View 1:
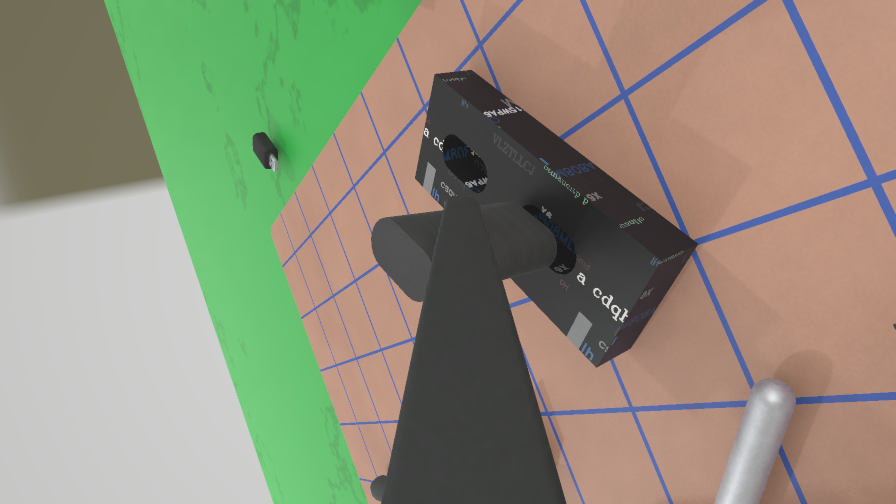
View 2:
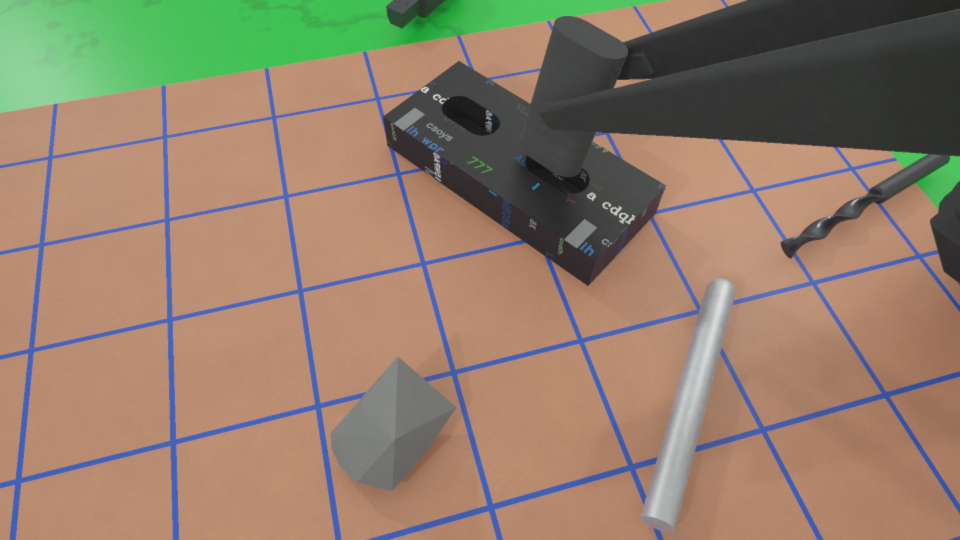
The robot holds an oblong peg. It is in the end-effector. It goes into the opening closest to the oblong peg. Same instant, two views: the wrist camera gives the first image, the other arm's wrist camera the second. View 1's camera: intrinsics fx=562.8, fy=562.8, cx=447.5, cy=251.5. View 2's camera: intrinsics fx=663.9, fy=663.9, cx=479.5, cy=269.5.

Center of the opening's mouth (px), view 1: (545,239)
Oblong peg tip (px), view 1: (524,235)
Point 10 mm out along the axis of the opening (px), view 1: (515,249)
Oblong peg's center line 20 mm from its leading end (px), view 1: (468,245)
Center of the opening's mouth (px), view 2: (557,170)
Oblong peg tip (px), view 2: (550,155)
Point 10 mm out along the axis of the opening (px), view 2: (560,147)
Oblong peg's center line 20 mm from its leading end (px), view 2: (569,100)
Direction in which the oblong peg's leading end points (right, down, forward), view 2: [-0.18, 0.63, 0.75]
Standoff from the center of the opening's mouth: 4.2 mm
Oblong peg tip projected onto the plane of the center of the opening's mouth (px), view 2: (548,164)
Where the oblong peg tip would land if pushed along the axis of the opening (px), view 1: (536,231)

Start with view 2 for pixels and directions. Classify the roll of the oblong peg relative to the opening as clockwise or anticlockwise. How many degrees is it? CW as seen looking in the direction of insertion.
2° anticlockwise

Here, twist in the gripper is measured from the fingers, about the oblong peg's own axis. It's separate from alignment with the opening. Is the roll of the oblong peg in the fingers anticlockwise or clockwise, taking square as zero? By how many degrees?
8° clockwise

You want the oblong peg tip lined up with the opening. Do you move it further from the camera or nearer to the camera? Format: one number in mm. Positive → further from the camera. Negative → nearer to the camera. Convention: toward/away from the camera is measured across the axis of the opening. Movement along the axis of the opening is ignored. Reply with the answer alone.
-1.7

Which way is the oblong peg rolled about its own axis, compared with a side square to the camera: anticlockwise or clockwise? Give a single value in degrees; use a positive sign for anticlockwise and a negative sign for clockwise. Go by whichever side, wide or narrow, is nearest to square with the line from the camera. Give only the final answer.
-23

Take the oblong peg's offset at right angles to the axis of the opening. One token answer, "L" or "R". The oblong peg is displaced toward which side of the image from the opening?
L

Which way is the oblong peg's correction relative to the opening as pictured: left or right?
Right

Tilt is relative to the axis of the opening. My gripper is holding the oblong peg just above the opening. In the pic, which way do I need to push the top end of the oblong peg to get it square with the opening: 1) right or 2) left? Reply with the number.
2

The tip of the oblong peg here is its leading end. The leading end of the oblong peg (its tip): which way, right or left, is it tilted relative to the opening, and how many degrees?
Left, 8°

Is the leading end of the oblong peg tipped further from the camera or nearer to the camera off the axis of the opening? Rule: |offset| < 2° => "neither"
Nearer

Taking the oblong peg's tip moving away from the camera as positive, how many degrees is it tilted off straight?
-8°

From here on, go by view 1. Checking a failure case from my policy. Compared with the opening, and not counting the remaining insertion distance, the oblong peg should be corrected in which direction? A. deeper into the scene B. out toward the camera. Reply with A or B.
B

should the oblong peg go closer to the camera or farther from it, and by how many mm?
closer to the camera, 2.0 mm
